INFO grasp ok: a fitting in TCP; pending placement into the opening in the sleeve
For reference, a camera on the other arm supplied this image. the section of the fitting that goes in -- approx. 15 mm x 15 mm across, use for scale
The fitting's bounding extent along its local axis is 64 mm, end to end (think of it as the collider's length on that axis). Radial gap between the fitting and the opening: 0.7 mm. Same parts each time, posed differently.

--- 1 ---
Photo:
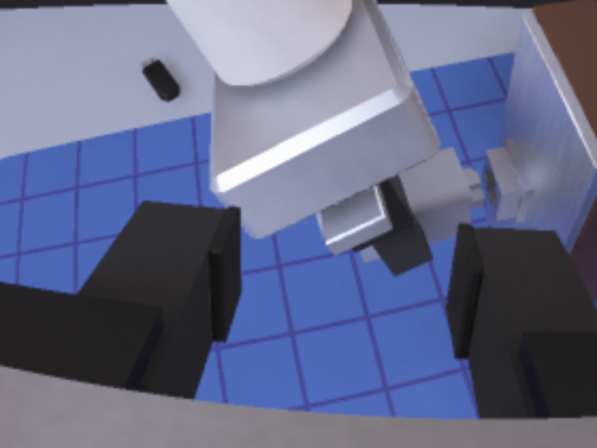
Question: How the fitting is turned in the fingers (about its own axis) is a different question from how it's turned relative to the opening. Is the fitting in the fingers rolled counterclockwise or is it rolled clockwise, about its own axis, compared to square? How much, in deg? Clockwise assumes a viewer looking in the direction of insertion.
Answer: Clockwise, 19°
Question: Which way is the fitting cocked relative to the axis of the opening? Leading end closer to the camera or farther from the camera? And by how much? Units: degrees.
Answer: Closer, 1°
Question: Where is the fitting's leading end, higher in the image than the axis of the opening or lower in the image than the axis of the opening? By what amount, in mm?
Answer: Higher, 1.4 mm
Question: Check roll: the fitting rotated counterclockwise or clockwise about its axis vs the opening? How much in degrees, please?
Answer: Clockwise, 2°
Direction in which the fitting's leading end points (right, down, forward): [0.96, -0.26, 0.12]

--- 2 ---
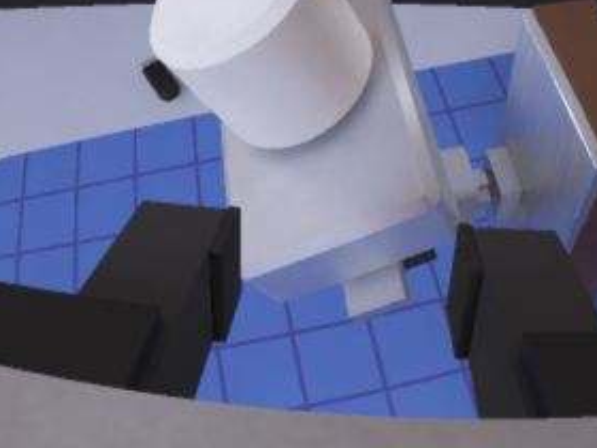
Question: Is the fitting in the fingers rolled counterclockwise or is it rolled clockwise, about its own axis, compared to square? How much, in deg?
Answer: 0°
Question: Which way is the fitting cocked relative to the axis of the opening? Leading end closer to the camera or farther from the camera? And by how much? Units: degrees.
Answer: 0°
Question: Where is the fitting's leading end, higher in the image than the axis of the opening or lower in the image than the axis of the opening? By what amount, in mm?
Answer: 0.0 mm
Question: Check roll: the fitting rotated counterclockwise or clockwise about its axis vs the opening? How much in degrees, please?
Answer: 0°
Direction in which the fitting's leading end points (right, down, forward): [0.98, -0.18, 0.13]

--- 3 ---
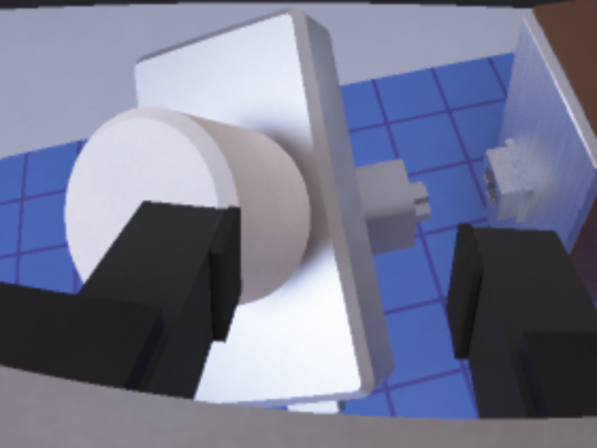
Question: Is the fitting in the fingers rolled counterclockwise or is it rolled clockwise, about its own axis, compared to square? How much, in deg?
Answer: Counterclockwise, 27°
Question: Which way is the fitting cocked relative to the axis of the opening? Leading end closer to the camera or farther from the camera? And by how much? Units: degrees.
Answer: 0°
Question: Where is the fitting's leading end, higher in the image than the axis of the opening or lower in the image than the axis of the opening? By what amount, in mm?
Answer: Lower, 0.3 mm
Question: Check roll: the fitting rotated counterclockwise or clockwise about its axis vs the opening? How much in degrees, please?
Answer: 0°
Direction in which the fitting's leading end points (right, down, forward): [0.97, -0.18, 0.13]

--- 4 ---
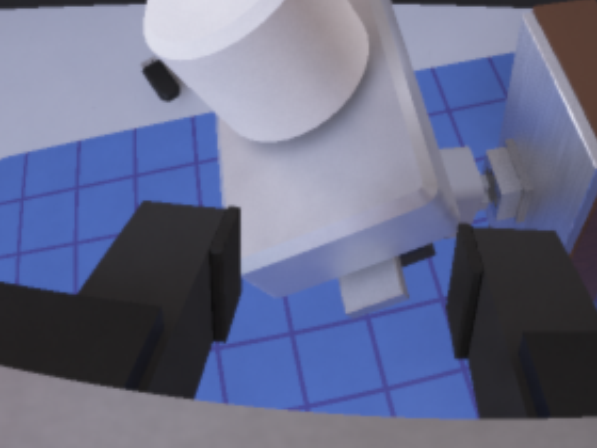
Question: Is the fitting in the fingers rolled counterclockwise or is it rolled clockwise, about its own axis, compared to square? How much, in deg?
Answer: 0°
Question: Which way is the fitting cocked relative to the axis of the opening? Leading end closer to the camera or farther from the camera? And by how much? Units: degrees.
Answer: Farther, 8°
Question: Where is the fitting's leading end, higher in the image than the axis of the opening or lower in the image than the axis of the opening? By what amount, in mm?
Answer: Lower, 1.0 mm
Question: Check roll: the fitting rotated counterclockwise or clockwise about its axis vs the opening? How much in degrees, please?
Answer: 0°
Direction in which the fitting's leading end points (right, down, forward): [0.97, -0.08, 0.25]

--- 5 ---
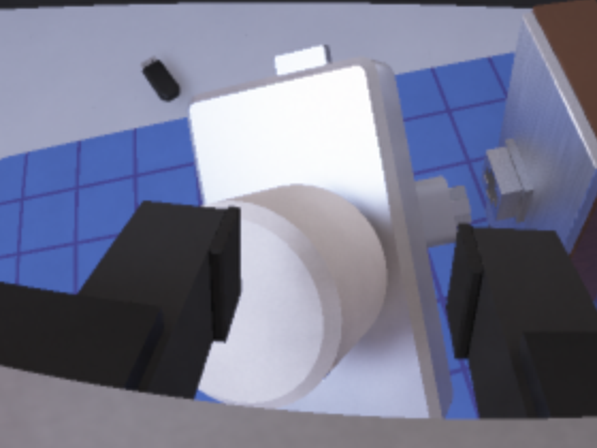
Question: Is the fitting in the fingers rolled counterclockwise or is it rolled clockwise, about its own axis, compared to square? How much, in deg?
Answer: 0°
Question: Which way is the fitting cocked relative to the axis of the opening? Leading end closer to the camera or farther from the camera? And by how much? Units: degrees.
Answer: Closer, 7°
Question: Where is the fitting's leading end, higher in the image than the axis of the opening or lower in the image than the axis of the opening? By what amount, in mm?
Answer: Lower, 4.8 mm
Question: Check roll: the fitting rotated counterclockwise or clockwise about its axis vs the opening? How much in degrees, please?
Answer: Clockwise, 35°
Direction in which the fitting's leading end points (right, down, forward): [0.98, -0.20, 0.00]

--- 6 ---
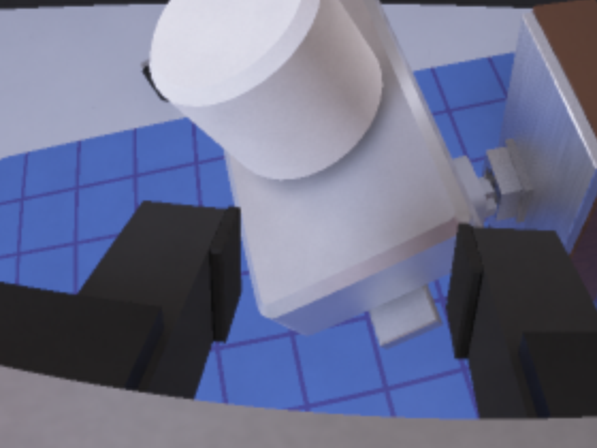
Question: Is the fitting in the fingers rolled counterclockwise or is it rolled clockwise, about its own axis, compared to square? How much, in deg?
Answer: 0°
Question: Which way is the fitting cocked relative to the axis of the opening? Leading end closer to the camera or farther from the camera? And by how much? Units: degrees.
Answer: Farther, 3°
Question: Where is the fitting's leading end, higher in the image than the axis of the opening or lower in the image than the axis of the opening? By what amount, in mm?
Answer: Lower, 3.4 mm
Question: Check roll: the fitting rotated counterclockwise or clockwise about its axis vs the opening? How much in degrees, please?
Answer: 0°
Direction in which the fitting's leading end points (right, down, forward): [0.95, -0.25, 0.18]

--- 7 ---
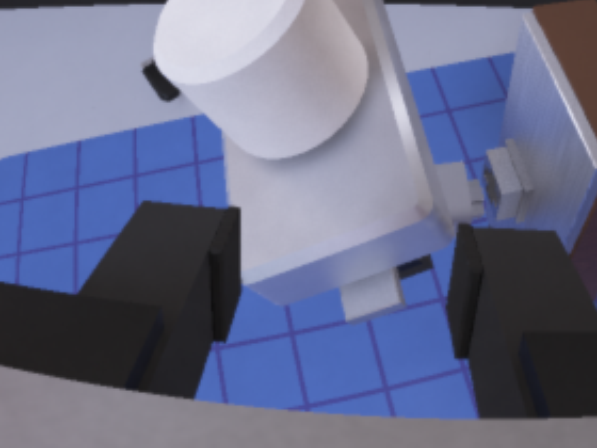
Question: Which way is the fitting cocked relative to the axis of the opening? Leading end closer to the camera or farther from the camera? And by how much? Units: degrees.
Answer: Closer, 3°
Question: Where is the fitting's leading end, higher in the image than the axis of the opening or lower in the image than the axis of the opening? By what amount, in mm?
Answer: Lower, 4.0 mm
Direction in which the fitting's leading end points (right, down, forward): [0.99, -0.11, 0.07]

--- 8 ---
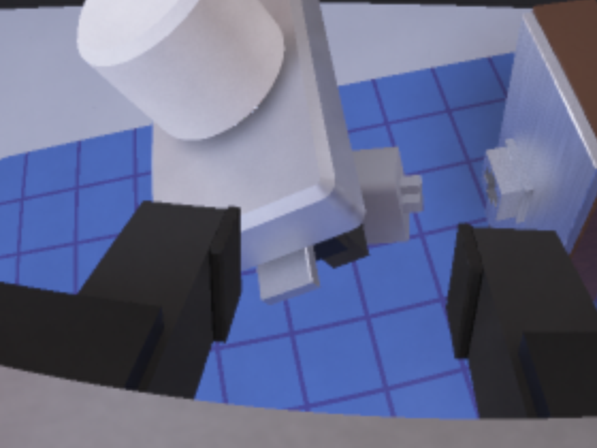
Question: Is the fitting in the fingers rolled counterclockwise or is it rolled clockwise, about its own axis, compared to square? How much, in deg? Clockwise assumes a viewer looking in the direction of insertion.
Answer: Counterclockwise, 15°
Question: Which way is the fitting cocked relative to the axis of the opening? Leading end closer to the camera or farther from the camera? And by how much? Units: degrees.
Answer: Closer, 14°
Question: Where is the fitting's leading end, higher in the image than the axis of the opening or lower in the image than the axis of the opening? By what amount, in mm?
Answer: Higher, 2.9 mm
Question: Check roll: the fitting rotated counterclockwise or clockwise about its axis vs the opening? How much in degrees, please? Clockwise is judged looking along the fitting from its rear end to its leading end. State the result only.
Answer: Counterclockwise, 14°
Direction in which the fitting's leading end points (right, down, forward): [0.99, -0.10, -0.13]
